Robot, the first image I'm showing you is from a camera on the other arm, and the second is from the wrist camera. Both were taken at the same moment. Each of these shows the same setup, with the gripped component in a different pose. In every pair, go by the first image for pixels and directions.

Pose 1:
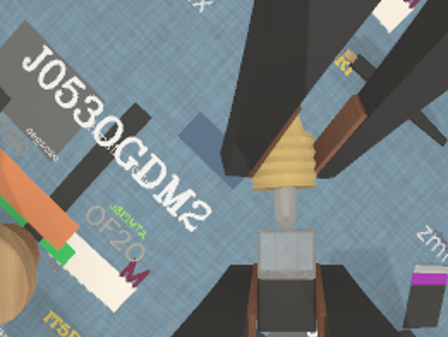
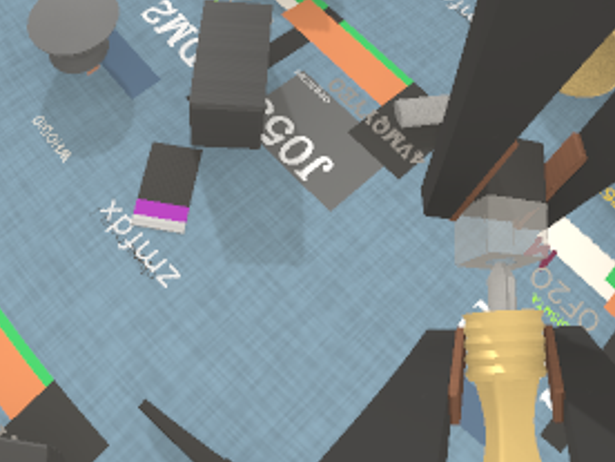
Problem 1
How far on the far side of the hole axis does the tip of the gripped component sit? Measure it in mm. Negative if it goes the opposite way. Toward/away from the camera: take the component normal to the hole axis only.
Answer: 0
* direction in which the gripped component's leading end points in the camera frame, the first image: [0.06, 0.99, -0.10]

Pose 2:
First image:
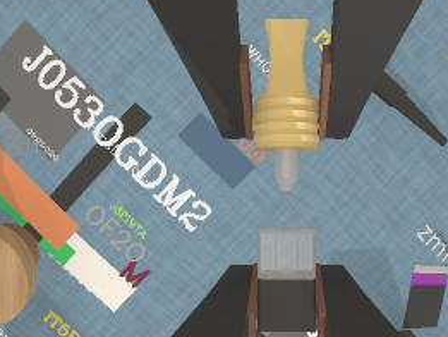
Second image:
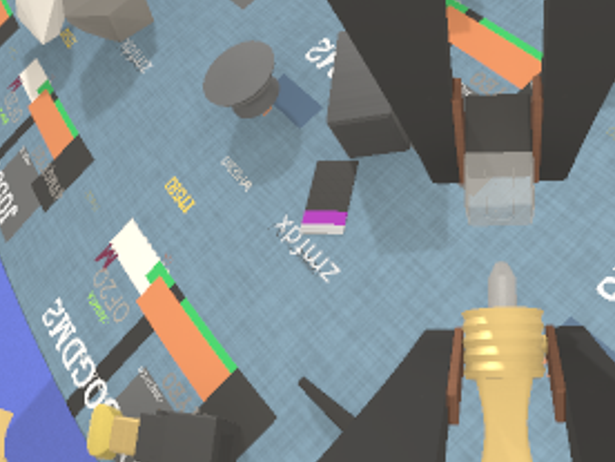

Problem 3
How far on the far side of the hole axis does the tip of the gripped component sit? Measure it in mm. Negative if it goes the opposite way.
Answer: 0
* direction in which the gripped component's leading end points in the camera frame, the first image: [0.00, 1.00, -0.06]

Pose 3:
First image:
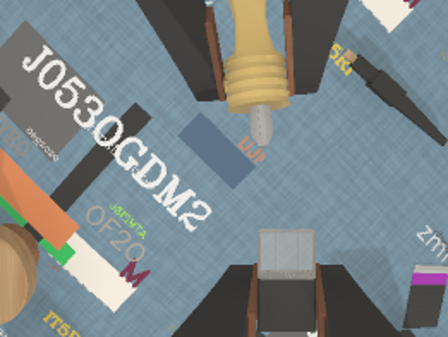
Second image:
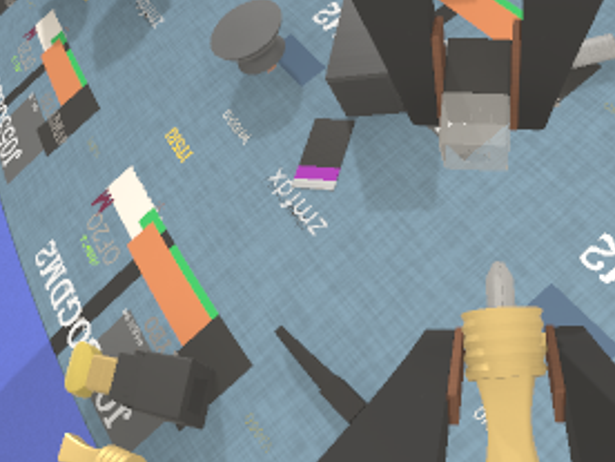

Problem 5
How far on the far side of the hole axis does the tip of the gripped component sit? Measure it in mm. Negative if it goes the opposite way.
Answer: 4
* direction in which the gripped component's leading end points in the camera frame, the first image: [0.11, 0.99, -0.06]

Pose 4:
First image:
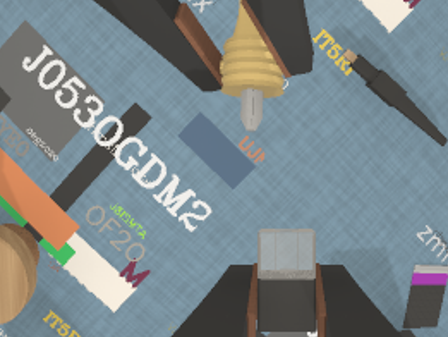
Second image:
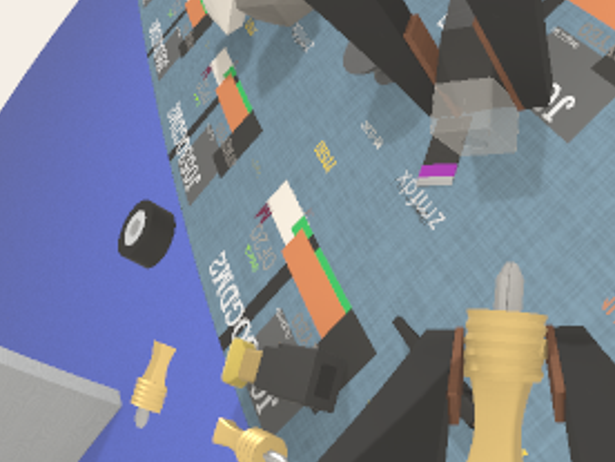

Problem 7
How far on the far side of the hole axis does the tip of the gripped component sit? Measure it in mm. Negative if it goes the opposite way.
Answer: 4
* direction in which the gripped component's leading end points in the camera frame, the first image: [-0.03, 1.00, -0.08]
